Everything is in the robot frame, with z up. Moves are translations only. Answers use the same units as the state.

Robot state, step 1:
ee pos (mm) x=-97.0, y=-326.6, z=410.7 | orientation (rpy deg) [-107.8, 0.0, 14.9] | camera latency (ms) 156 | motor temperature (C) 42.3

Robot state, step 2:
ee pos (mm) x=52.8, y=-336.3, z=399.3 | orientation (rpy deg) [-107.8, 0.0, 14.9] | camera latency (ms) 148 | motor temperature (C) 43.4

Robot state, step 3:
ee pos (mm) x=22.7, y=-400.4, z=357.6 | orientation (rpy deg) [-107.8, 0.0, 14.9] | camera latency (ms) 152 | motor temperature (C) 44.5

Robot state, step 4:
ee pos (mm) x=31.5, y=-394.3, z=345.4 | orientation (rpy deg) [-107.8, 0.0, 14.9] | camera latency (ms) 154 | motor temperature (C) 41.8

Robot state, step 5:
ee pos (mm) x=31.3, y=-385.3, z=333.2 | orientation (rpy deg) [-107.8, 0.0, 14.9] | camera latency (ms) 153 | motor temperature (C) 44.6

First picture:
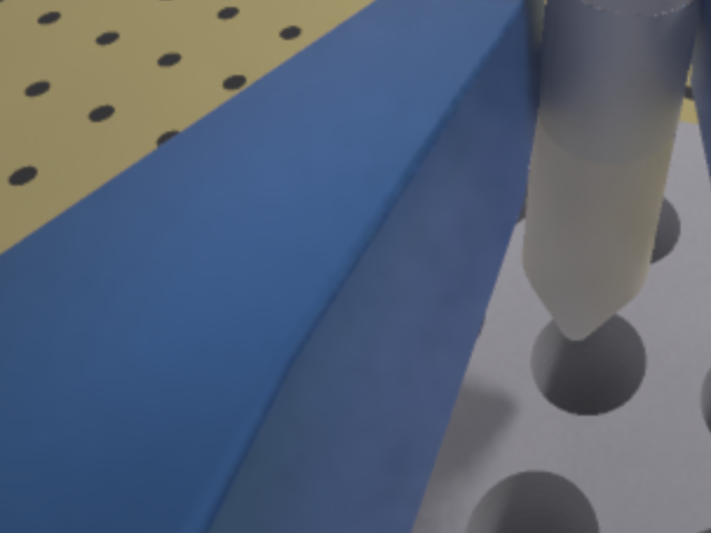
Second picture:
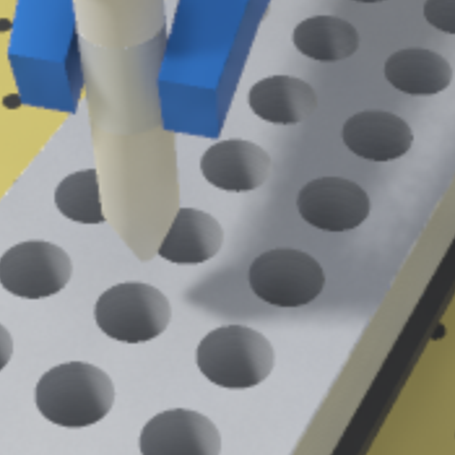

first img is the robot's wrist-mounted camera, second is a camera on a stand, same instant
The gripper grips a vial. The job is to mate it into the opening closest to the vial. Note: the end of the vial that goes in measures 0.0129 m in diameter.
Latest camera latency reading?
153 ms

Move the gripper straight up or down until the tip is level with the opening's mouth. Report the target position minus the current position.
x=0.0, y=0.0, z=-11.2
